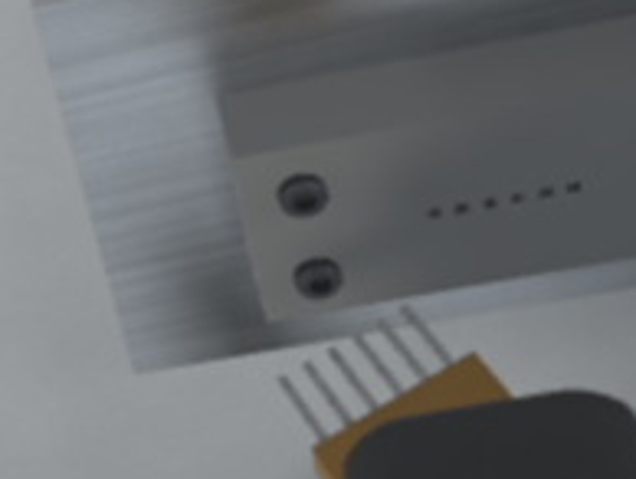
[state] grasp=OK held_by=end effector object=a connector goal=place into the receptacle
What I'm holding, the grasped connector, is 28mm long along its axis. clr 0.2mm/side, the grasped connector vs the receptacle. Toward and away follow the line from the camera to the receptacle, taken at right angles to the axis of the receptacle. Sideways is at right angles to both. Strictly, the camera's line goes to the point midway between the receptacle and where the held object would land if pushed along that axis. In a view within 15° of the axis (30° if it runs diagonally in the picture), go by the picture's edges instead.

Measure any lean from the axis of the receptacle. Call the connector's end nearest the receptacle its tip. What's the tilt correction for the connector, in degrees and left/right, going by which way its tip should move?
18.9° right
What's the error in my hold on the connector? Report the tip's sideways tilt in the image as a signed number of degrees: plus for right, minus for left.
-18.9°
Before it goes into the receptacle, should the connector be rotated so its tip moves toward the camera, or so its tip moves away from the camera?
It should be rotated so its tip moves away from the camera.
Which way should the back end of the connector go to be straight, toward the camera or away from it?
Toward the camera, by 11.2°.
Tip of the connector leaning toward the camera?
Yes
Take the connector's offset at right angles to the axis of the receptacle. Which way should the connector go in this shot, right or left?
It should go right.
